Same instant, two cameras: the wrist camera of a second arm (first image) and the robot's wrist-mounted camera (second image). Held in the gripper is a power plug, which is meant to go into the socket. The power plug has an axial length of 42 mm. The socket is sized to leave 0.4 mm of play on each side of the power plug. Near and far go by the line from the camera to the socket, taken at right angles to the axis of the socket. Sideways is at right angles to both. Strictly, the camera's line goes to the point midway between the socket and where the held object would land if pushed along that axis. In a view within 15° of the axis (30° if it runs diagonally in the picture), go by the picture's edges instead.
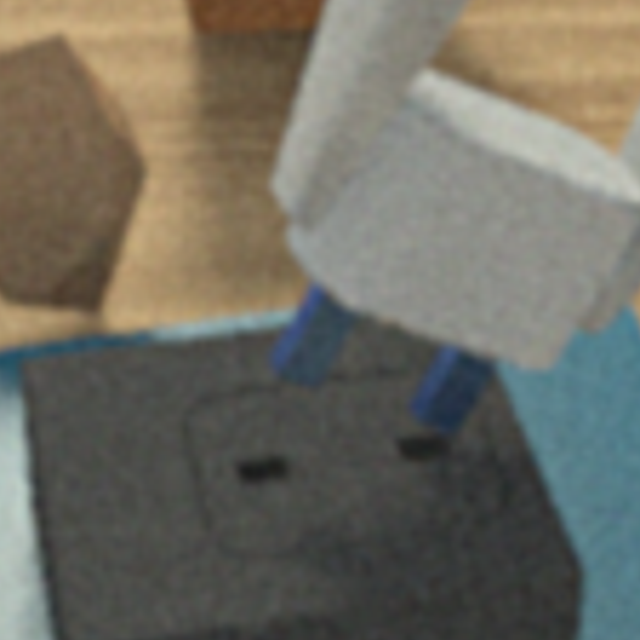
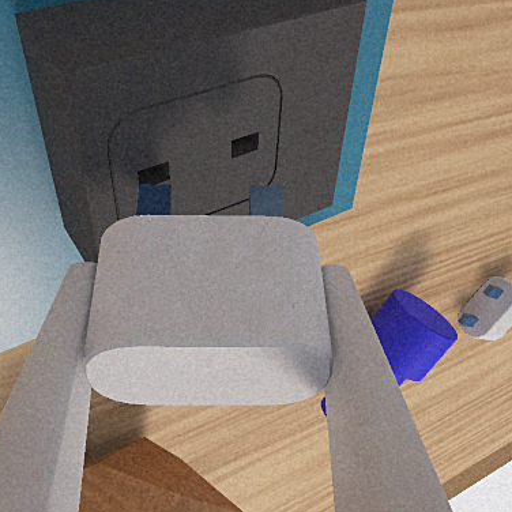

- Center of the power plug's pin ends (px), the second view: x=210, y=190
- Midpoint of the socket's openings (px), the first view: x=343, y=458
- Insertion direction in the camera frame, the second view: [-0.51, -0.61, 0.61]
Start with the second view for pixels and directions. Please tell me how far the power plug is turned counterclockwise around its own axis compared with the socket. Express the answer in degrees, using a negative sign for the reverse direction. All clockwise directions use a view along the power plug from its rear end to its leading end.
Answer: 1
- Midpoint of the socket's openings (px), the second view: x=201, y=159
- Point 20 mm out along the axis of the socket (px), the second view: x=251, y=212
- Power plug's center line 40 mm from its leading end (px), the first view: x=509, y=144
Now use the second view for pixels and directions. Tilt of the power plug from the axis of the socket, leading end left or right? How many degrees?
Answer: Right, 29 deg
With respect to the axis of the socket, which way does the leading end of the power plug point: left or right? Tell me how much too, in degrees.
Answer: Right, 29 deg
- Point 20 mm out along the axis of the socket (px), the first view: x=346, y=340
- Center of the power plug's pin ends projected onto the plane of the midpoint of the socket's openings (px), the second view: x=190, y=167
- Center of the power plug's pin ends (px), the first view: x=362, y=399
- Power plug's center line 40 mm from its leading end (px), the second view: x=208, y=367
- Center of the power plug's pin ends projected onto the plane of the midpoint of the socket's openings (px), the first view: x=361, y=450
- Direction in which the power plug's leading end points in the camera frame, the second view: [-0.01, -0.79, 0.62]
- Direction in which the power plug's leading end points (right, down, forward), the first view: [-0.46, 0.85, 0.24]
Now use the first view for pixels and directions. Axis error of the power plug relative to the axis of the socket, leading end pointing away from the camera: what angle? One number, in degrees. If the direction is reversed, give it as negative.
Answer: -16
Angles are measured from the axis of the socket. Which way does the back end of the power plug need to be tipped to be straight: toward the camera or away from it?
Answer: The back end needs to be tipped toward the camera.
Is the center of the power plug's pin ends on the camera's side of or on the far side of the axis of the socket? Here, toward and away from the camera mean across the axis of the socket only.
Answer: Far side
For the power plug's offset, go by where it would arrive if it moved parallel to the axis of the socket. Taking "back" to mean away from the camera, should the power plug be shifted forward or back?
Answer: forward
